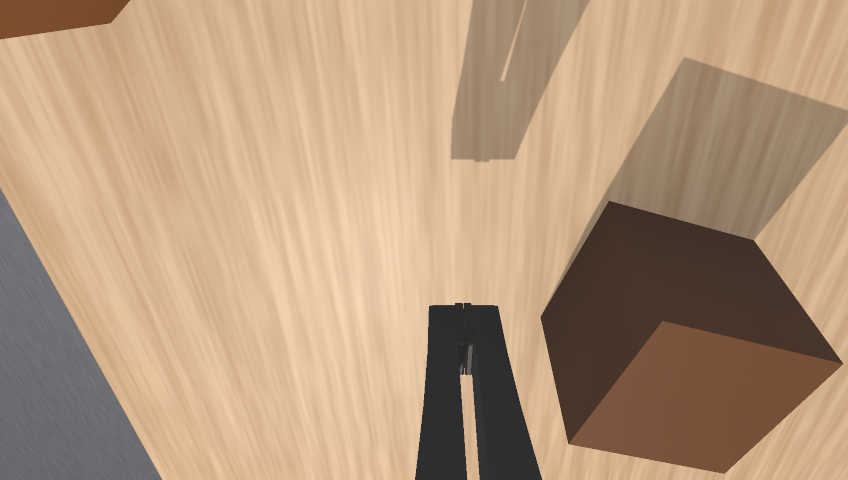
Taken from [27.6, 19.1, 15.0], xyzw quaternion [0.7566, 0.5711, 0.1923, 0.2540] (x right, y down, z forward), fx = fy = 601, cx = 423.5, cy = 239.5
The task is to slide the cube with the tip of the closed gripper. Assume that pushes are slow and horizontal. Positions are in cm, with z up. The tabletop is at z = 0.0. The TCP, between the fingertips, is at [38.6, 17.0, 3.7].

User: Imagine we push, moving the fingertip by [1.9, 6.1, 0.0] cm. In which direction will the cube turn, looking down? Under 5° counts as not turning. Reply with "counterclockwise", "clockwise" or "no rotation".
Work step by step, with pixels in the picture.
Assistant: The push goes from [462, 317] to [706, 322].
In the picture, it goes mostly right.
The center of mass is at [666, 336]. Projected to the push's height, it's at [679, 366].
The push's line passes above the center of mass.
Pushing right, above the center of mass, turns it clockwise.
Answer: clockwise
